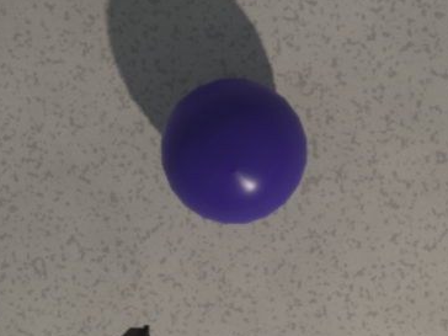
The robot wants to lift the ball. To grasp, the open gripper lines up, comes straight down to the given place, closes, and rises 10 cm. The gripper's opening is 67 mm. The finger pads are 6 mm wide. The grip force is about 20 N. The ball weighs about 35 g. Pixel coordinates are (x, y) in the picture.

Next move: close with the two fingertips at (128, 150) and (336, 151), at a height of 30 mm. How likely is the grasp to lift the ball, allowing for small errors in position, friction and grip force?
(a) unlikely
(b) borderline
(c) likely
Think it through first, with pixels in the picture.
Way in: clear.
The fingers overlap it by 19 mm from their tips.
Width at the pads: 45 mm
Once gripped, the pads press on it about 10° from head-on.
Weight: about 35 g
Center of mass: (234, 151), 1 mm horizontally from the middle of where it's gripped
The pads can hold that.
Answer: c
